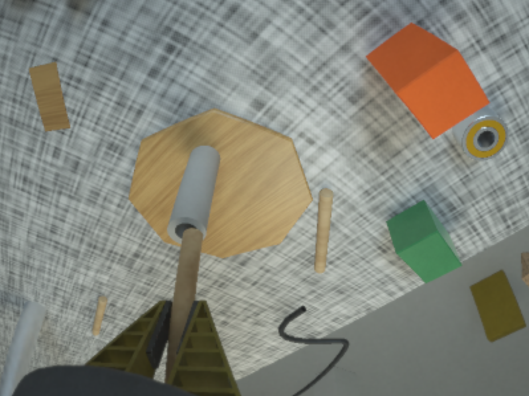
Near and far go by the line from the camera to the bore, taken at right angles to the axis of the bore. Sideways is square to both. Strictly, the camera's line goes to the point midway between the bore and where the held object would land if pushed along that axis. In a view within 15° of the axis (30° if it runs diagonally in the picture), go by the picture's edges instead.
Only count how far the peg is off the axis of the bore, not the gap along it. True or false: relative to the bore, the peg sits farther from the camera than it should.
False
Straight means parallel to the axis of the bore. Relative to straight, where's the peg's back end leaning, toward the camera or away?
It's leaning away from the camera.
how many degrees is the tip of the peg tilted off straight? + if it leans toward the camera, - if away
+11°
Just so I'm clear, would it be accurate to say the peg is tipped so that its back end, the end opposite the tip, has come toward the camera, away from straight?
No
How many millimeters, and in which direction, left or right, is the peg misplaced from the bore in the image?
3.0 mm, right
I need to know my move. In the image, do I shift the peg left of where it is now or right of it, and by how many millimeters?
Left of it, 3.0 mm
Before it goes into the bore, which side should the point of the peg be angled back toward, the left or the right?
It should be angled back toward the right.
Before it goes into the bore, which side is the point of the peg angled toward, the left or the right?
It's angled toward the left.
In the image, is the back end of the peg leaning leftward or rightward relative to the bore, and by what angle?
Rightward, 2°
